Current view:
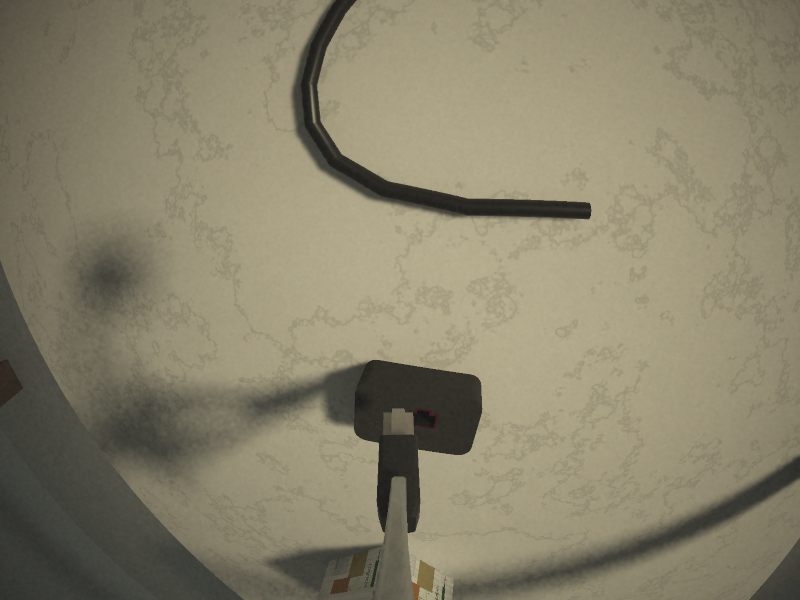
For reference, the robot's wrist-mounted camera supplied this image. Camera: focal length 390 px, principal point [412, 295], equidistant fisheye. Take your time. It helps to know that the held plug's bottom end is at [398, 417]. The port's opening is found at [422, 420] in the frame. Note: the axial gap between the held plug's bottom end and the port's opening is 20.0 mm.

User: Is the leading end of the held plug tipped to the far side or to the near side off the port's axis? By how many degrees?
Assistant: Near side, 3.2 deg
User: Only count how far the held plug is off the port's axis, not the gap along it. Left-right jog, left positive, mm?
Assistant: -10.2 mm
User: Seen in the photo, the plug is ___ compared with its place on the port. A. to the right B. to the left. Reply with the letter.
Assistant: B
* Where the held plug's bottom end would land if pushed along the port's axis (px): [405, 388]
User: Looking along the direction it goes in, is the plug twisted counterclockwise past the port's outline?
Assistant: Yes.
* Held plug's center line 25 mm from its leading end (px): [398, 467]
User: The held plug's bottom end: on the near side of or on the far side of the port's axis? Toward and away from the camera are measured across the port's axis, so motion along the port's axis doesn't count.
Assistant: Near side
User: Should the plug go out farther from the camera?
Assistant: Yes
